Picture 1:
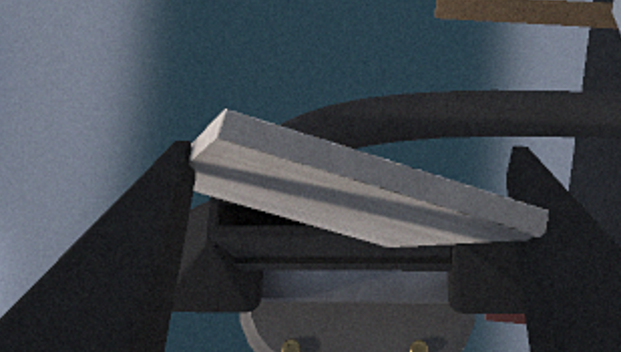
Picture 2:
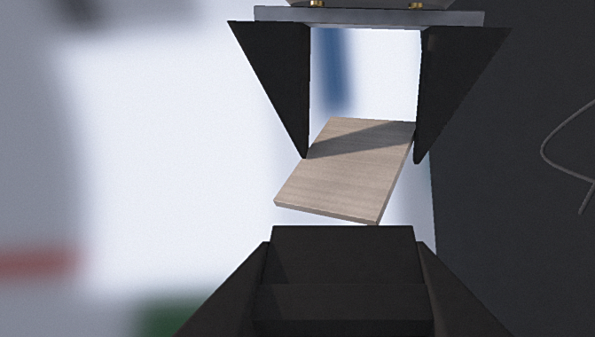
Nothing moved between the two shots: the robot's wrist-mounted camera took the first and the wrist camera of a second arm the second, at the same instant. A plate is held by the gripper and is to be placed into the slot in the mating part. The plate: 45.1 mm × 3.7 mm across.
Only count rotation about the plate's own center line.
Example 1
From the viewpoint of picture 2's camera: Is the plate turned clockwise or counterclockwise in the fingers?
Counterclockwise
